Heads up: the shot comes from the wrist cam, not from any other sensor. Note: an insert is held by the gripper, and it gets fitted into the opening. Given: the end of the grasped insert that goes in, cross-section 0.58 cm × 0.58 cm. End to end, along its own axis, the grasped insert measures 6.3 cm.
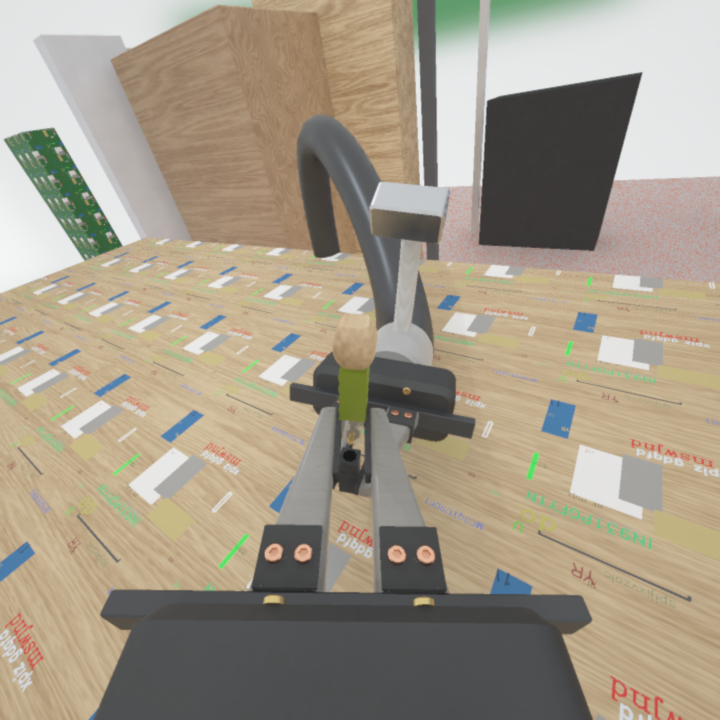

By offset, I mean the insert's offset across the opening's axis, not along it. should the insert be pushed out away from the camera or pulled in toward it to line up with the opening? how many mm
pulled in toward the camera, 2 mm
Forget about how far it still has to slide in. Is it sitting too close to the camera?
No
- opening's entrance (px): (349,455)
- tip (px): (353,440)
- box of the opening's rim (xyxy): [342, 449, 356, 461]
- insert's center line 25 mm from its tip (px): (353,400)
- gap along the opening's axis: 9 mm
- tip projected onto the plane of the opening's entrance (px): (352,452)
